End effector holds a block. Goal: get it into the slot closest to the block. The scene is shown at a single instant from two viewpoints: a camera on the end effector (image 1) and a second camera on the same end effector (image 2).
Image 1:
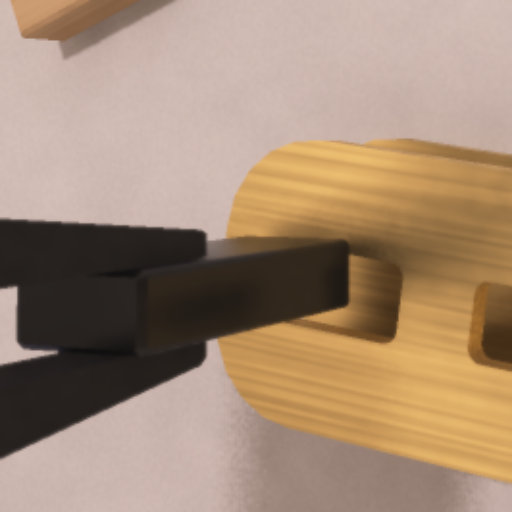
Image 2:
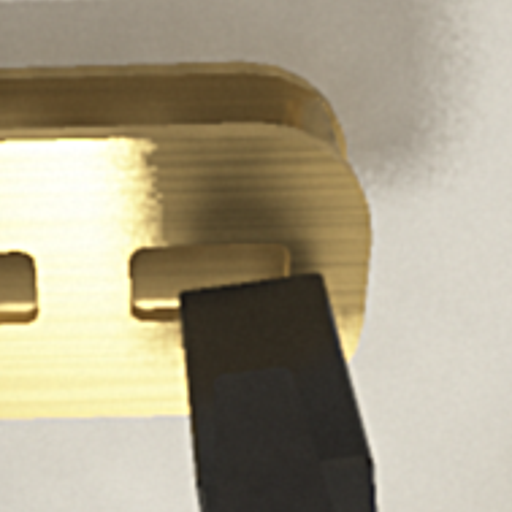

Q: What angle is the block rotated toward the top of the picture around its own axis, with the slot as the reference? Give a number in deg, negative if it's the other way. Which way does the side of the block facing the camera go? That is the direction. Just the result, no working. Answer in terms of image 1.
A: 8
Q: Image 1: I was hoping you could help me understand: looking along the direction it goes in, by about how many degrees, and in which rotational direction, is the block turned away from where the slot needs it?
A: 8° counterclockwise
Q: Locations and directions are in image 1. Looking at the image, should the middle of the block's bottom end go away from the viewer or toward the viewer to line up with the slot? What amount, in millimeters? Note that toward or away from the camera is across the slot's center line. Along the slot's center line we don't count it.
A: 3.7 mm toward
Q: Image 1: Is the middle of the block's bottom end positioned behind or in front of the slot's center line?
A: behind
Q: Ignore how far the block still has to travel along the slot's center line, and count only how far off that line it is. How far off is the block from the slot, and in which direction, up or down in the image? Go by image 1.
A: 3.6 mm up
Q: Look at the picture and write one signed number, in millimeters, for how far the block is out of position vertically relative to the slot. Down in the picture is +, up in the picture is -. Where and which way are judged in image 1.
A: -3.6 mm
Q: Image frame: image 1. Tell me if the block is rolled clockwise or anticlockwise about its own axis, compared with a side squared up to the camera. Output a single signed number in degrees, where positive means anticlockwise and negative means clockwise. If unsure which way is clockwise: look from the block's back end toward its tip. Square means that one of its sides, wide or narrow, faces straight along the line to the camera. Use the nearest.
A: -11
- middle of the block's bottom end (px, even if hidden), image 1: (297, 270)
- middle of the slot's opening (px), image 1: (338, 293)
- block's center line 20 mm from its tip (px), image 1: (164, 295)
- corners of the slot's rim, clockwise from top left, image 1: (283, 241), (404, 265), (394, 346), (274, 320)
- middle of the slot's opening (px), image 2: (208, 283)
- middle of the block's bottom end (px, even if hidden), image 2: (252, 309)
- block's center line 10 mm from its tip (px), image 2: (262, 365)
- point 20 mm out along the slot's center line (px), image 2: (223, 399)
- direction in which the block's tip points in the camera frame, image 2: [0.00, -0.55, 0.84]
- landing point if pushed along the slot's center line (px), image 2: (251, 299)
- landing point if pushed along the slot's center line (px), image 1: (307, 268)
